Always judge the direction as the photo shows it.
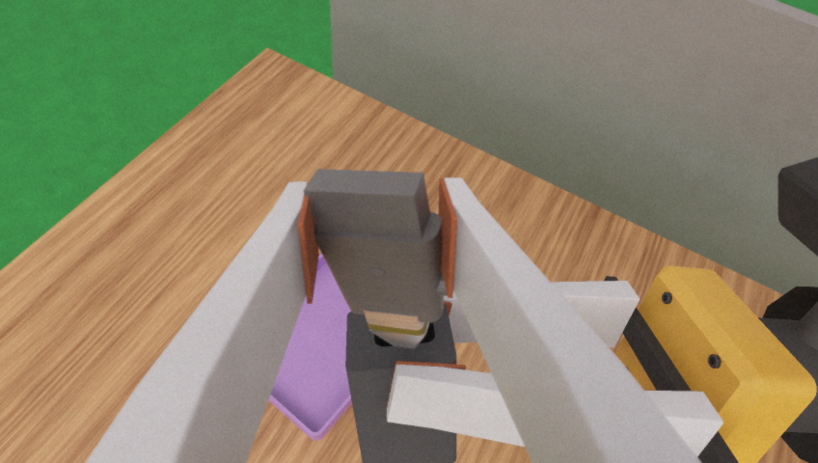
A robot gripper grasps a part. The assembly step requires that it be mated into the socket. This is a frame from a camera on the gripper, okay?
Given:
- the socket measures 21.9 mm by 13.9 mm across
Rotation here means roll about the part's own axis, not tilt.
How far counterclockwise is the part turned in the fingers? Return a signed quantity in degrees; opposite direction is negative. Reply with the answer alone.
-20
